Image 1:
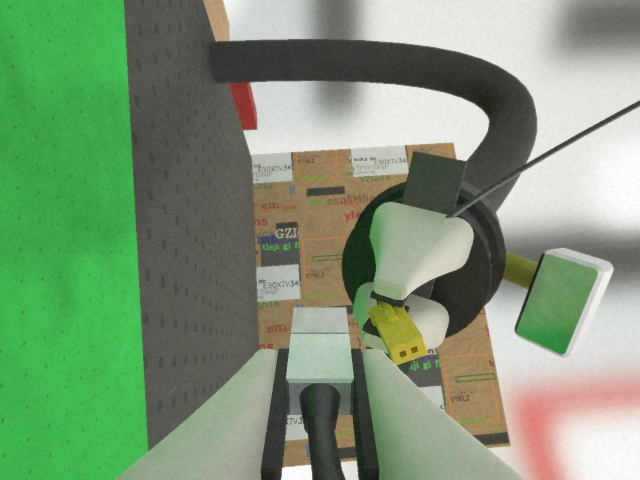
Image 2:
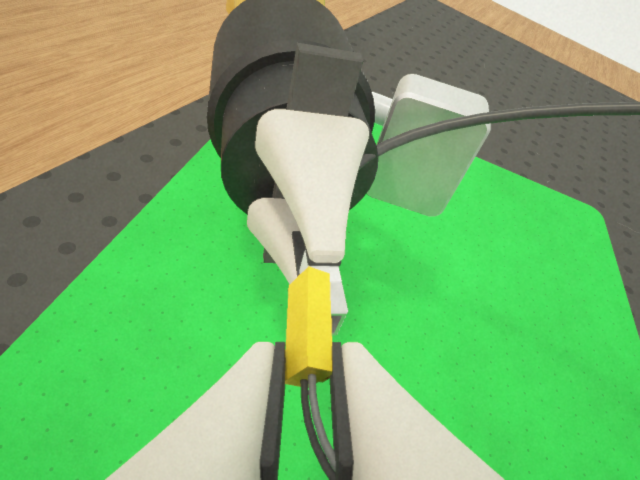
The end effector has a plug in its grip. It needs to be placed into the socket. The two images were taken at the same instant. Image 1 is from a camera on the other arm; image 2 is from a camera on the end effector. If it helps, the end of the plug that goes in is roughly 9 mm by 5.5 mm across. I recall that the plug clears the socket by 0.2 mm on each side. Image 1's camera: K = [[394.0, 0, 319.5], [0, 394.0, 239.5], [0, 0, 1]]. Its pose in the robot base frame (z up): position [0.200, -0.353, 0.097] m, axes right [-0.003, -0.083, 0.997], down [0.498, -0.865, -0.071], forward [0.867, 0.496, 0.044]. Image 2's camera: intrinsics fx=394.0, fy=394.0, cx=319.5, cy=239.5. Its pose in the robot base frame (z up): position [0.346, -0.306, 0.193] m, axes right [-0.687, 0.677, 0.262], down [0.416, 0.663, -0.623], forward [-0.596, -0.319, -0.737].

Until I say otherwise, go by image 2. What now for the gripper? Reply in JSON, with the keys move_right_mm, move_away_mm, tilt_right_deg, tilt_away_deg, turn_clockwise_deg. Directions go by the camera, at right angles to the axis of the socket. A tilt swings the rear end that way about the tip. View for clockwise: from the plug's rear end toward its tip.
{"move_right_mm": 2.7, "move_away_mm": 24.0, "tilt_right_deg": 8, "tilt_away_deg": -3, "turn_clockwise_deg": -19}
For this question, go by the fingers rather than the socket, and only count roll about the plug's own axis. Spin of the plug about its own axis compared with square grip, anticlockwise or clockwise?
clockwise
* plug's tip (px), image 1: x=408, y=351
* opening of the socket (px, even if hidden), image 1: x=319, y=322
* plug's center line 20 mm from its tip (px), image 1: x=388, y=314
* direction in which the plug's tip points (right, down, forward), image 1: [0.09, 0.28, -0.96]
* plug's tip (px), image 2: x=309, y=278
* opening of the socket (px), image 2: x=327, y=325
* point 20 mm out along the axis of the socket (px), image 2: x=340, y=398
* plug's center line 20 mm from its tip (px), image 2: x=307, y=365
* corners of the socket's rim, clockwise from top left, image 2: x=320, y=315, x=342, y=315, x=334, y=333, x=313, y=334
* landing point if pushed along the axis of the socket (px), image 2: x=308, y=274
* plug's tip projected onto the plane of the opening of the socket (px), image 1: x=409, y=354
